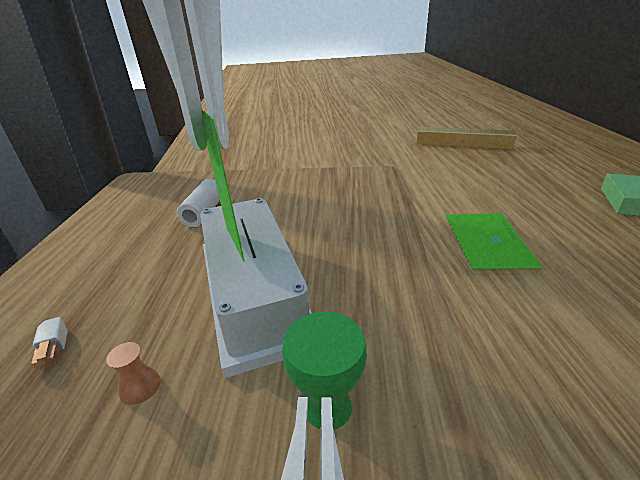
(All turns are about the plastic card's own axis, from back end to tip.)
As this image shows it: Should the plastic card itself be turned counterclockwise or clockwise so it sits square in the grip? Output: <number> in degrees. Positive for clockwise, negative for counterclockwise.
24
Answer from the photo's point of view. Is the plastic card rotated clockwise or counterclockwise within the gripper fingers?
Counterclockwise
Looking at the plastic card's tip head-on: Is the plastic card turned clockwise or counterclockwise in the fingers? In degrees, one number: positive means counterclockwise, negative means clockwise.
-24
